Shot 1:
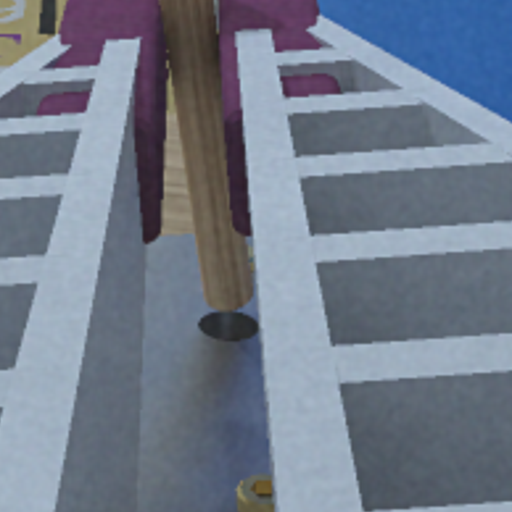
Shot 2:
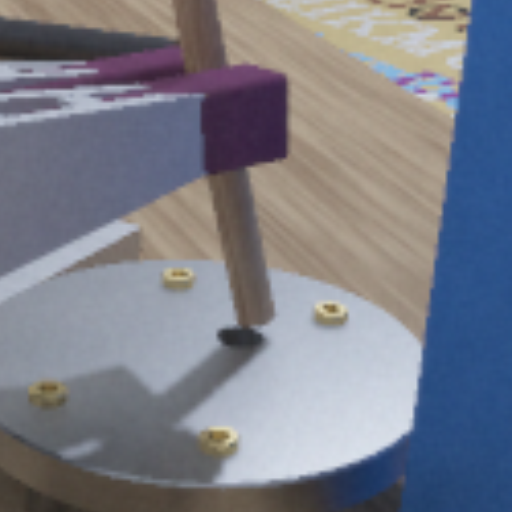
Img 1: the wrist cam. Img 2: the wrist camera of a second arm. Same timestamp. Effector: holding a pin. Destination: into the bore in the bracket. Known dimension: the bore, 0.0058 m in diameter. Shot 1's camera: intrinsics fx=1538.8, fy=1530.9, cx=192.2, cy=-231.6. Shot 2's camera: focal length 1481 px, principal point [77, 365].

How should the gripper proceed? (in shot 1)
Tilt the pin's back end 9° to the right and 11° away from the viewer, pivoting on its tip. Move the pin 2.3 mm toward the viewer. Then push it straight in.
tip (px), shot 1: [229, 296]
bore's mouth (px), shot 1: [228, 325]
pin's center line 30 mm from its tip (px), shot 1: [189, 17]
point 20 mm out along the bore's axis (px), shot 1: [237, 123]
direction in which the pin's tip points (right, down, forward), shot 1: [0.13, 0.94, 0.31]
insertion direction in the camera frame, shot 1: [-0.04, 0.99, 0.14]
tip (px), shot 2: [256, 320]
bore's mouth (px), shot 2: [240, 336]
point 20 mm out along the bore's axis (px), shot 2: [251, 182]
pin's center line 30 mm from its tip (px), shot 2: [210, 83]
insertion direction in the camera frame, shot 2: [-0.01, 0.88, 0.48]
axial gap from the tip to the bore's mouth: 1.7 mm
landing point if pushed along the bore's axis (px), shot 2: [255, 332]
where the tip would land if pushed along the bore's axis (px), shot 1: [228, 313]
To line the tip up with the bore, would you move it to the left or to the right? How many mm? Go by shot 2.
left, 1.8 mm
